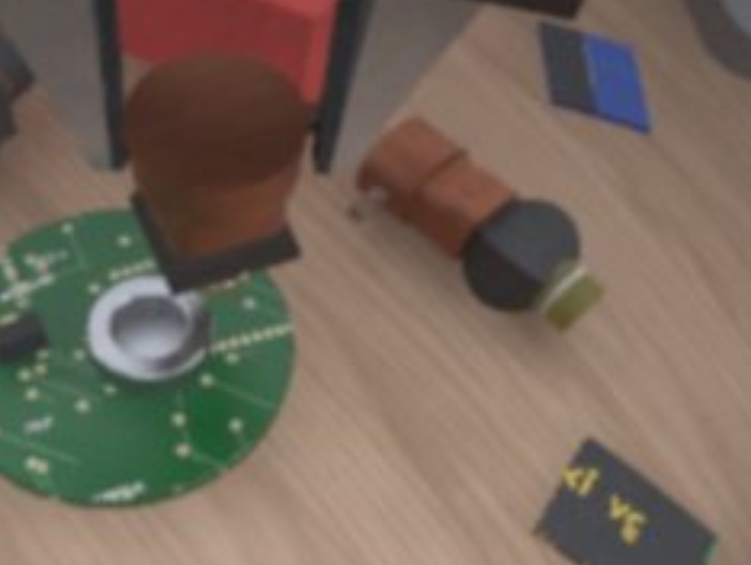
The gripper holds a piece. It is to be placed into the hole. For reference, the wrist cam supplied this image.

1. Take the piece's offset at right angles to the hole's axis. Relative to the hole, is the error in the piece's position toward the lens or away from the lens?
Away from the lens
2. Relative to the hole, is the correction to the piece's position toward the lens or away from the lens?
Toward the lens
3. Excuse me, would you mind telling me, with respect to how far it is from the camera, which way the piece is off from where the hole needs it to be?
Too far from the camera
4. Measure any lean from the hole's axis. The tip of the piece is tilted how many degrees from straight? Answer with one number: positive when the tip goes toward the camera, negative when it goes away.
-12°
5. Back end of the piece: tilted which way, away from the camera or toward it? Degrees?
Toward the camera, 12°
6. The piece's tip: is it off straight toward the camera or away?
Away, by 12°.
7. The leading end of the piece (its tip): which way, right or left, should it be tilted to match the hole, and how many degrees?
Left, 2°
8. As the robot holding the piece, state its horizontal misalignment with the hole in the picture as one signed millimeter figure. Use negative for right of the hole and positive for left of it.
-10 mm
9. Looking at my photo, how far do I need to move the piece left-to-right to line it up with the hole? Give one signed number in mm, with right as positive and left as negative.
-10 mm
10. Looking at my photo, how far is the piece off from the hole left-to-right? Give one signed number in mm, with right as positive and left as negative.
+10 mm
